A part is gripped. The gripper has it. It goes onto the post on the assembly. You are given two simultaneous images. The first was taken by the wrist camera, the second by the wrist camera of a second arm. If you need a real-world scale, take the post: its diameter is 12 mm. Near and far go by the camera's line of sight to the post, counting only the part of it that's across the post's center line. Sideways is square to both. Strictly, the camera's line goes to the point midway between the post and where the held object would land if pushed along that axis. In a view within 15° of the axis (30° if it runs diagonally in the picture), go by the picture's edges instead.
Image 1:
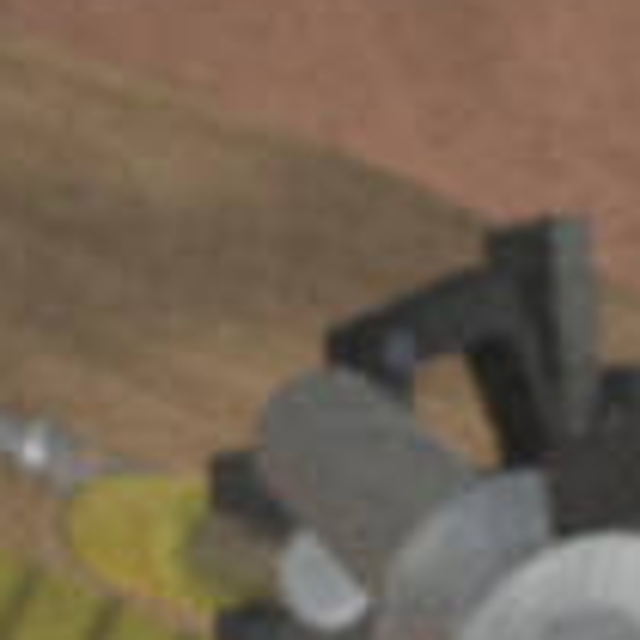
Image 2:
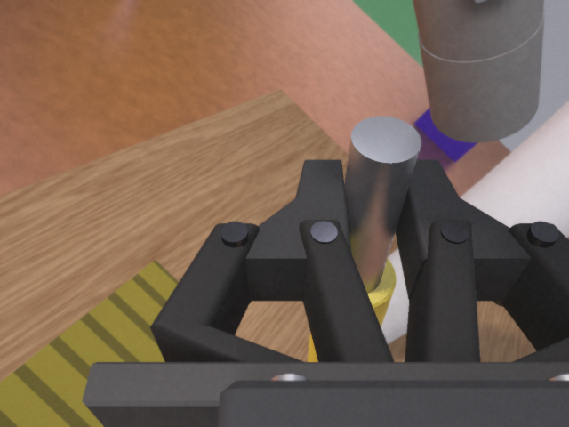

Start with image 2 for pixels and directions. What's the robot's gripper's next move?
Tilt the part's back end 18° right and 10° away from the camera, pivoting on its leading end. Shift the part 14 mm left and 8 mm towards the camera. Then slide it straight on.
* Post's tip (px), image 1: x=328, y=574
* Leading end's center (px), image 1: x=319, y=438
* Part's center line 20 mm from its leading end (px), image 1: x=396, y=508
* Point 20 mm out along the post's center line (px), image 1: x=396, y=591
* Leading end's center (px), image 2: x=482, y=106
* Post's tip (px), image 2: x=385, y=138
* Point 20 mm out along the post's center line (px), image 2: x=409, y=31
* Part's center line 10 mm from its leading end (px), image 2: x=480, y=58
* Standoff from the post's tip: 5 mm
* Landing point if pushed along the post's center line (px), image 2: x=473, y=129
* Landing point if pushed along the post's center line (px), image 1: x=304, y=438

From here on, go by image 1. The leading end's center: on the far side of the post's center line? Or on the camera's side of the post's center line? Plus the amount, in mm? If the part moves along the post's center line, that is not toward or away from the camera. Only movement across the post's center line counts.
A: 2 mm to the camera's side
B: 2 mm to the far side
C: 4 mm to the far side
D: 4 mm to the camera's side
D

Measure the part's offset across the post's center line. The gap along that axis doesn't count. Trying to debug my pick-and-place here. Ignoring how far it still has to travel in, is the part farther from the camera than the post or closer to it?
Closer
